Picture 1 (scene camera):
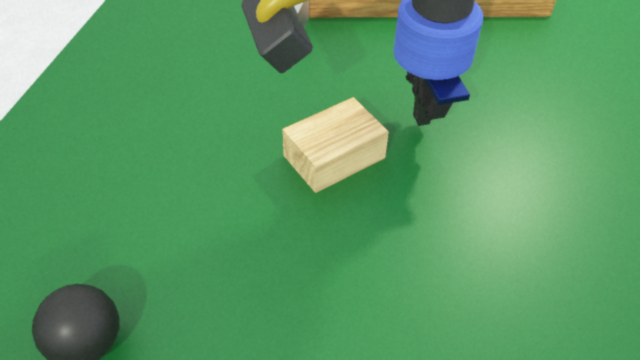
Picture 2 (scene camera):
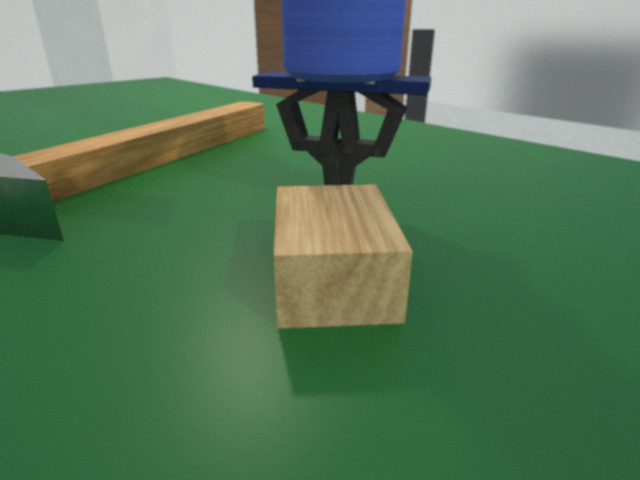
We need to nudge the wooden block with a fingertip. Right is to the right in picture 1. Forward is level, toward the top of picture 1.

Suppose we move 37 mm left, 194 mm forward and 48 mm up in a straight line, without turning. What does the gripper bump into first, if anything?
Nothing
